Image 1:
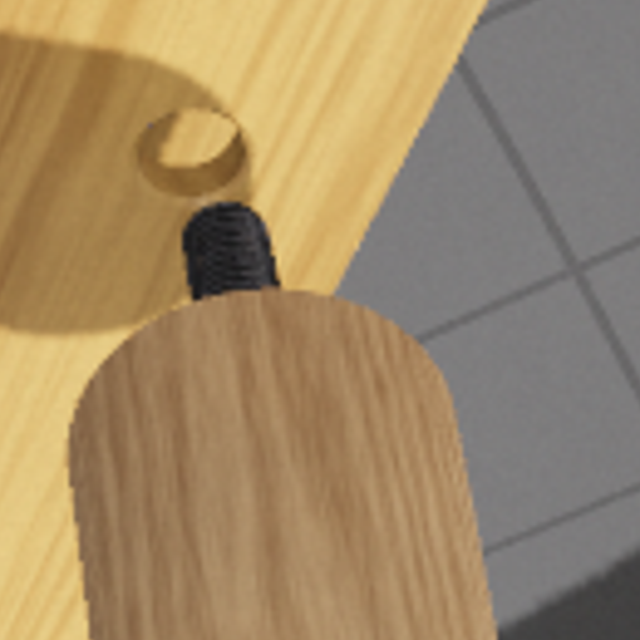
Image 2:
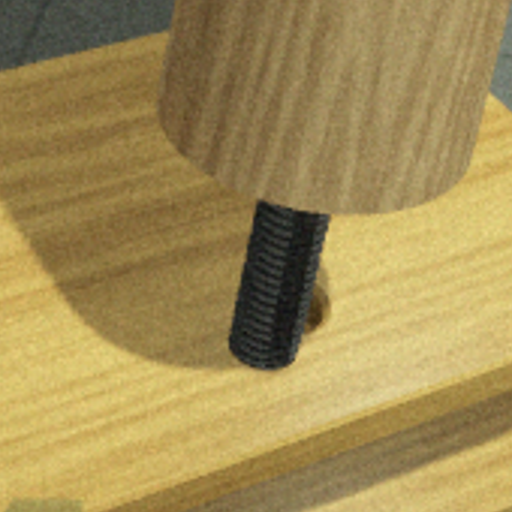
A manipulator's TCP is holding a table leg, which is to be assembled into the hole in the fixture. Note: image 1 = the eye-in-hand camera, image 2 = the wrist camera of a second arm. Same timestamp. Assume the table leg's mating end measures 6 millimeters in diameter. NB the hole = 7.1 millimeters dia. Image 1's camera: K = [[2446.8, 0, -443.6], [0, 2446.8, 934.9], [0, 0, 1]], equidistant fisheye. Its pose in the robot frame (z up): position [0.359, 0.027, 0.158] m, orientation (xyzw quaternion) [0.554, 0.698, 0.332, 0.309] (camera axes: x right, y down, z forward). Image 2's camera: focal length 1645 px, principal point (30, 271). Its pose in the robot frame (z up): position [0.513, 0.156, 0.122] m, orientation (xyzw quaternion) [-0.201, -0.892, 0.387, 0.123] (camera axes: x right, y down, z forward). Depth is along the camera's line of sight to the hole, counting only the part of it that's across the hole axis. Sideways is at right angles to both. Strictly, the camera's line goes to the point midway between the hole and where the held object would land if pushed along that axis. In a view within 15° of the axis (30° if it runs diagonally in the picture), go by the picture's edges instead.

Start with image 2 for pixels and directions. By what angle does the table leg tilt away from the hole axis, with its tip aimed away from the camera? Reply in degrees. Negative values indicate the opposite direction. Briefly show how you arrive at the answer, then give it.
Tip at (262, 348)
20 mm back along its center line: (306, 149)
If it were straight, that would be at (305, 159)
The difference has a component of 10.4 px away from the camera
At about 7.99 px/mm, that's 10.4 / 7.99 = 1.3 mm
Its rear end leans asin(1.3 / 20) = 4° that way, so its tip points toward the camera
So: -4

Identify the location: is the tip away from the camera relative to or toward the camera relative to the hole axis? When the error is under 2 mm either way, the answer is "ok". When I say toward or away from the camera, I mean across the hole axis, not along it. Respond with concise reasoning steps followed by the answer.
Image 2: tip at (262, 348), hole at (283, 302)
Image 1: tip at (225, 235), hole at (192, 158)
Let g be the gap along the axis, d the offset away from image 2's camera, and s the offset to the right in image 2
s ≈ -0.9 mm
In image 2 it looks -4.1 mm out along the axis: 0.75 g + 0.67 d = -4.1
In image 1 it looks 5.5 mm out along the axis: 0.59 g - 0.77 d - 0.23 s = 5.5
Solving: g = 0.4 mm, d = -6.6 mm
So: toward
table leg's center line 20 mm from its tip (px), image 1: (258, 421)
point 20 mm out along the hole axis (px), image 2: (327, 115)
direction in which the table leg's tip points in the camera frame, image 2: [-0.08, 0.78, 0.62]
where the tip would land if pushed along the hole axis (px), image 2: (261, 351)
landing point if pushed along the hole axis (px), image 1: (224, 232)

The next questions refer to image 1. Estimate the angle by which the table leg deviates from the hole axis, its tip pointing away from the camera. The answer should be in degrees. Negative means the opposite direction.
4

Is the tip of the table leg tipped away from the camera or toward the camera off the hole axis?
away
